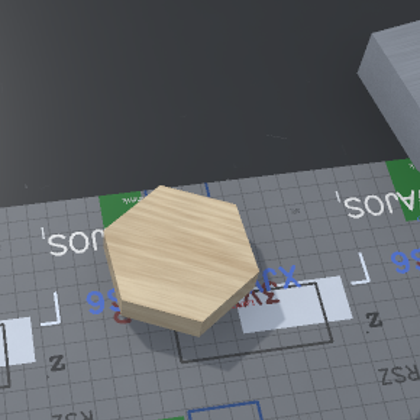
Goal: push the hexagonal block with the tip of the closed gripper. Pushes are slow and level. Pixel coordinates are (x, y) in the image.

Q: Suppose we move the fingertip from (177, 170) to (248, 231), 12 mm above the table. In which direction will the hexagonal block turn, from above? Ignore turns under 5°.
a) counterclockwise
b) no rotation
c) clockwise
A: c
